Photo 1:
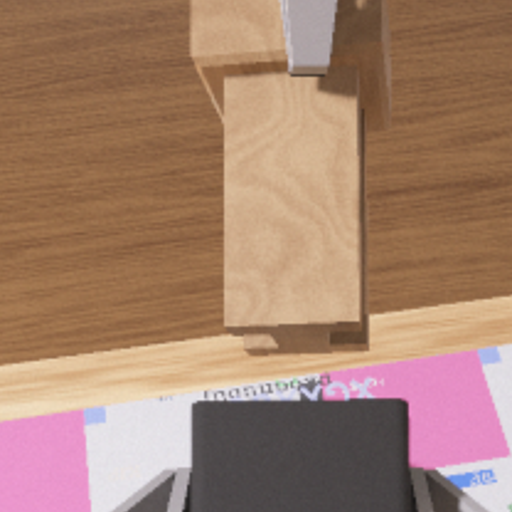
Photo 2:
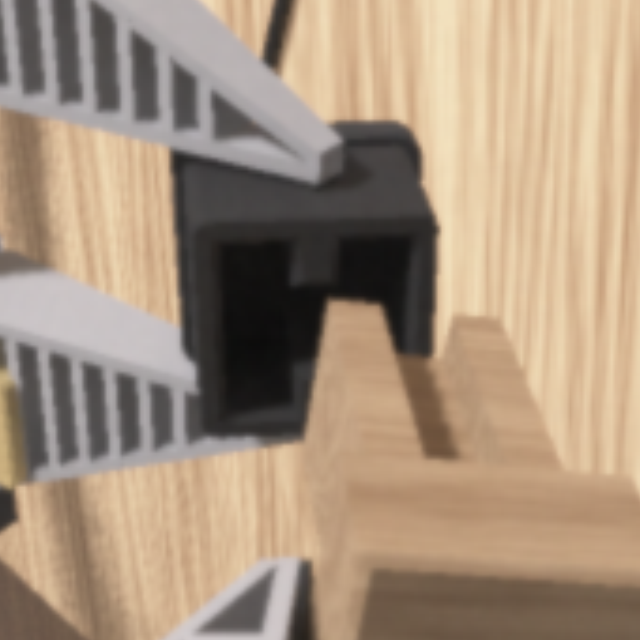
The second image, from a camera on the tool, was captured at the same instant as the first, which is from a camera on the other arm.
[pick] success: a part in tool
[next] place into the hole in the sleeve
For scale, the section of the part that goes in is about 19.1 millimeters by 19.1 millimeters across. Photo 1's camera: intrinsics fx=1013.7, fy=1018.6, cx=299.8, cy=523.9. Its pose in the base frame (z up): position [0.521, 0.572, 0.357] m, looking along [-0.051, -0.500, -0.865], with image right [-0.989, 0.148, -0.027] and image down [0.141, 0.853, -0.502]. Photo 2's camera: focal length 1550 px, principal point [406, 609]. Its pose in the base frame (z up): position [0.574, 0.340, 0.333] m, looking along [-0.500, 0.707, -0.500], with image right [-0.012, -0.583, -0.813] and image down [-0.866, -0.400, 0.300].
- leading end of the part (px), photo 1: [300, 339]
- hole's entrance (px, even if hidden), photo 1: [298, 417]
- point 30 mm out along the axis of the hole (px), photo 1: [294, 207]
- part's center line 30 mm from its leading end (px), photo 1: [299, 142]
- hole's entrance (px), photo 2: [316, 331]
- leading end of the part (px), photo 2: [399, 387]
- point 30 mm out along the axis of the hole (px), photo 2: [348, 466]
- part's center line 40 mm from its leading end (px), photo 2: [462, 604]
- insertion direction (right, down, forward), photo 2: [-0.15, -0.60, 0.79]
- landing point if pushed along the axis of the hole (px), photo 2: [383, 333]
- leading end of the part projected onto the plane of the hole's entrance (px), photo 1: [302, 426]

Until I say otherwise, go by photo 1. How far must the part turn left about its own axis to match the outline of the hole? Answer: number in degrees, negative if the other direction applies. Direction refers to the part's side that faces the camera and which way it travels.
-9.0

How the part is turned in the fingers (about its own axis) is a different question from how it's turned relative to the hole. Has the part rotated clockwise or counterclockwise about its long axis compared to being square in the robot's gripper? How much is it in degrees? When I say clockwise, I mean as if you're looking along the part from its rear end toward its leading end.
clockwise, 13.1°

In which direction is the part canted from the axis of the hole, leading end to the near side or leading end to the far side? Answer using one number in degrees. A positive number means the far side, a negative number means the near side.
0.3

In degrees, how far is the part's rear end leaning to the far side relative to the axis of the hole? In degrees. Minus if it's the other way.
-0.3

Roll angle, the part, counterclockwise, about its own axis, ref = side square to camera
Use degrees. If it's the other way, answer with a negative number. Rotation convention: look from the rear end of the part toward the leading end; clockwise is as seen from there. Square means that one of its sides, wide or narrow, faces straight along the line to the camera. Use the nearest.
-7.8

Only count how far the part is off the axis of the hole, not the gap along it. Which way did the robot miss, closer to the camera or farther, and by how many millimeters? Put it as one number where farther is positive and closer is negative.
+8 mm

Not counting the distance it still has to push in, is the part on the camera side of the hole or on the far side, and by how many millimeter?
On the far side, 8 mm.

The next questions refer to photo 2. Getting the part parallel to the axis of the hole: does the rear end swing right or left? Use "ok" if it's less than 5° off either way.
ok
